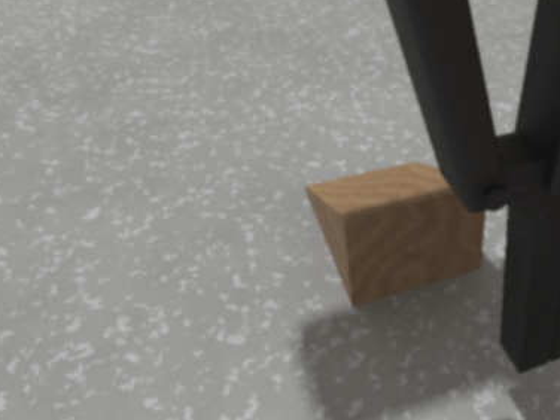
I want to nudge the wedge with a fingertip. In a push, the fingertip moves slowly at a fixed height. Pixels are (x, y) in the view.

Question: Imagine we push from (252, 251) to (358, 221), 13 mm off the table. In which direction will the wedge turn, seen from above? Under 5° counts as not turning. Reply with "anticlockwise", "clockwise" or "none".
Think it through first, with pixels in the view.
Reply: In the view, it goes mostly right.
The center of mass is at (394, 216).
The push's line passes through the center of mass.
Pushing right, through the center of mass, slides it with almost no turn.
Answer: none
